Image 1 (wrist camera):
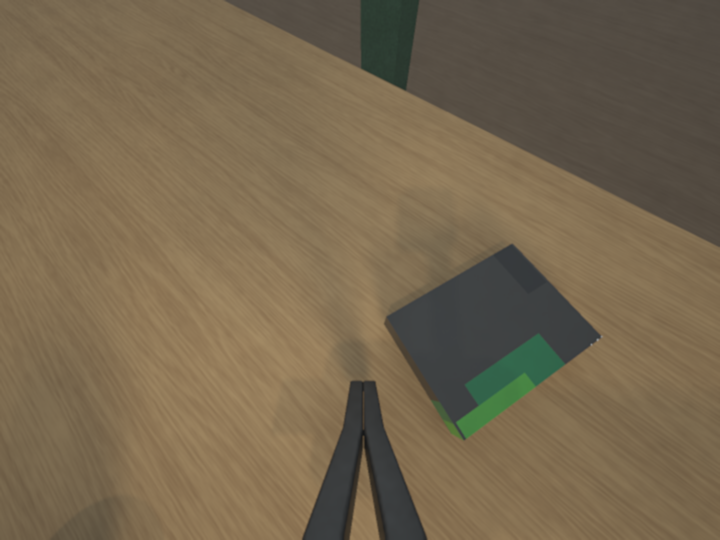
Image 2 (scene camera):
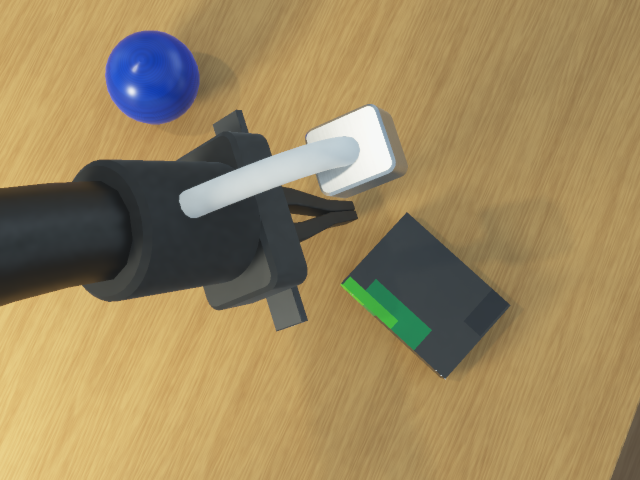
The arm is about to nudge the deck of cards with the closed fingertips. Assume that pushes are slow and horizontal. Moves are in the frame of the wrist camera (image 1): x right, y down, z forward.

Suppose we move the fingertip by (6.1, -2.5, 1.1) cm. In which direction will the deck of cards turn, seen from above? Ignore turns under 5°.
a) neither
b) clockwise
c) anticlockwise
a
